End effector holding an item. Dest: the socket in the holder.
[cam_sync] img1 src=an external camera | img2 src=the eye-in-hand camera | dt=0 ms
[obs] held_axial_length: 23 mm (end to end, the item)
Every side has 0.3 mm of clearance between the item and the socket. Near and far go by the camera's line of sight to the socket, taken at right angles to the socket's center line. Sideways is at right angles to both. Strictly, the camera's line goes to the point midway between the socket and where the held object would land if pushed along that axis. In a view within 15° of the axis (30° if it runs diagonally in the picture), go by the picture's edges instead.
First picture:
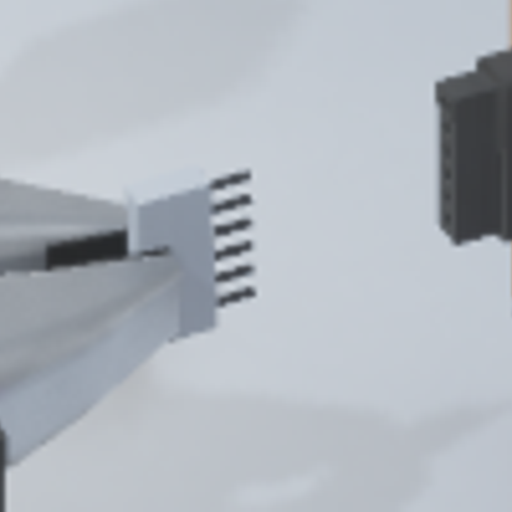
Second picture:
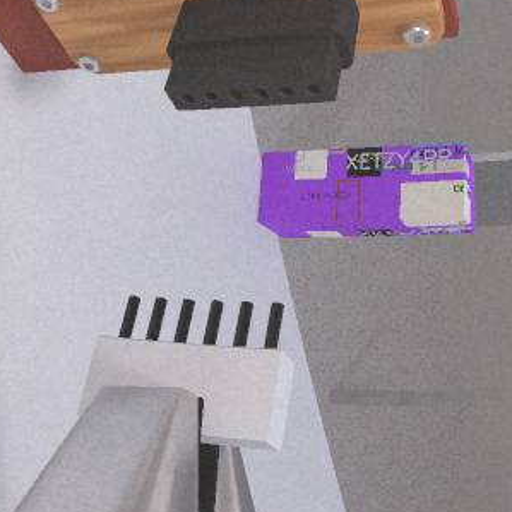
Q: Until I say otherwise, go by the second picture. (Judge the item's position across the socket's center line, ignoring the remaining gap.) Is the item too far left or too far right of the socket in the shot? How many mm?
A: Right, 1 mm

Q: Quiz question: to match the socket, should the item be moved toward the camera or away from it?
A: Toward it
